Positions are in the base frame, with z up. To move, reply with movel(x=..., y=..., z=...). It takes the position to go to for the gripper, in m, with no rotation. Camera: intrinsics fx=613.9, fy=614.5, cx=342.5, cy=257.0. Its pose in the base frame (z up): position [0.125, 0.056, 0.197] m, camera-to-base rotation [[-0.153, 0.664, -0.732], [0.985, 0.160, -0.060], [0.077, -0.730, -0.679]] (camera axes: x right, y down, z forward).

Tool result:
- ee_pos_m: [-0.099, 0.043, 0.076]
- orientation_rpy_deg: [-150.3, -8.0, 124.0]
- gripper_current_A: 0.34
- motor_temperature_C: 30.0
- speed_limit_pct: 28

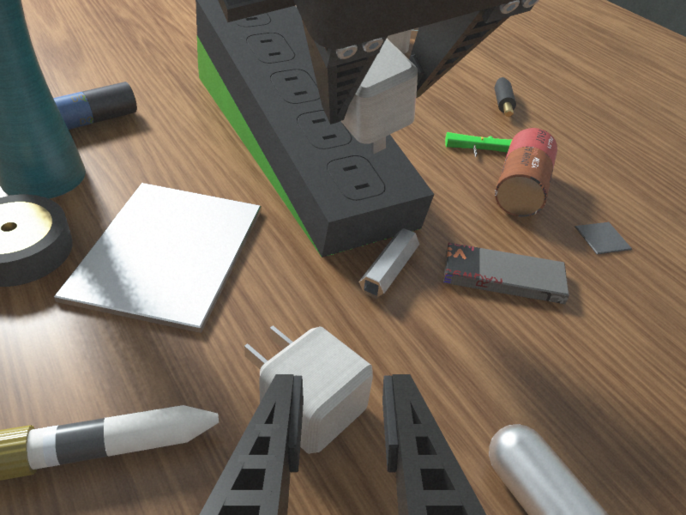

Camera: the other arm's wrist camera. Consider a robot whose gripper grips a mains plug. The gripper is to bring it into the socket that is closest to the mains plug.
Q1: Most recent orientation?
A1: [-150.3, -8.0, 124.0]
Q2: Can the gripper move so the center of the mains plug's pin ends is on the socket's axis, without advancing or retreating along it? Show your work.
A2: Now at [-0.099, 0.043, 0.076]
Move by [-0.004, -0.003, 0.001]
x: -0.099 - 0.004 = -0.103
y: 0.043 - 0.003 = 0.040
z: 0.076 + 0.001 = 0.077
Answer: movel(x=-0.103, y=0.040, z=0.077)
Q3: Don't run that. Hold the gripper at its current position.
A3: movel(x=-0.099, y=0.043, z=0.076)
